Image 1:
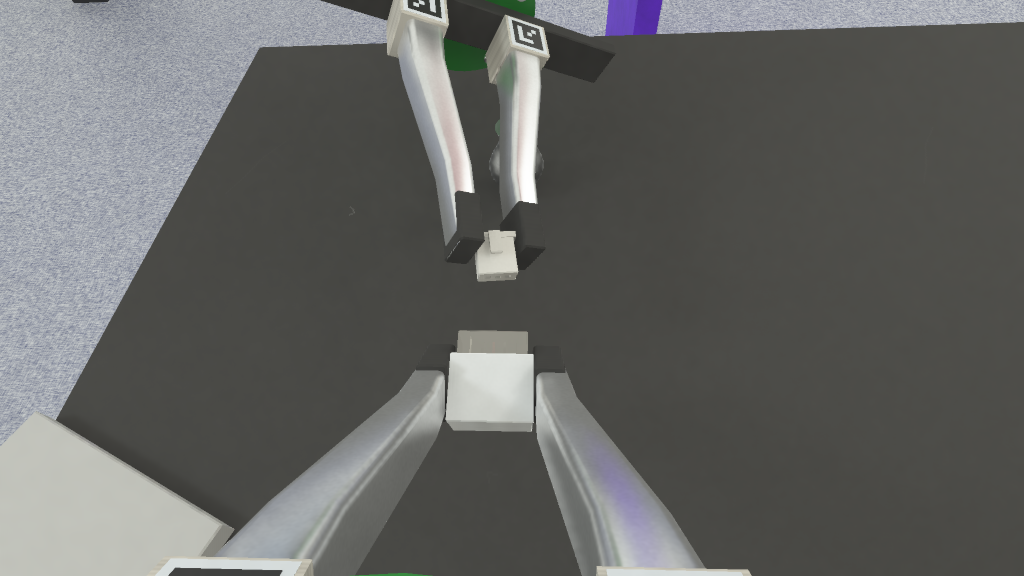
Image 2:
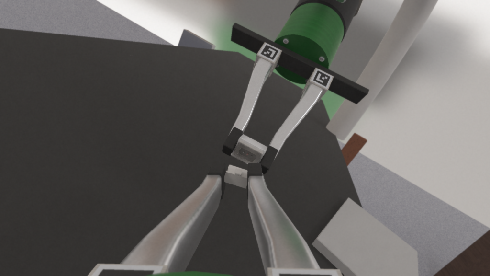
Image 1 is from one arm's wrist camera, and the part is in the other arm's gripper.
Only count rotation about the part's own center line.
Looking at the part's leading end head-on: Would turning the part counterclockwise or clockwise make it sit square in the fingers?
Clockwise
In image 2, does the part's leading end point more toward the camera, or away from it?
Away
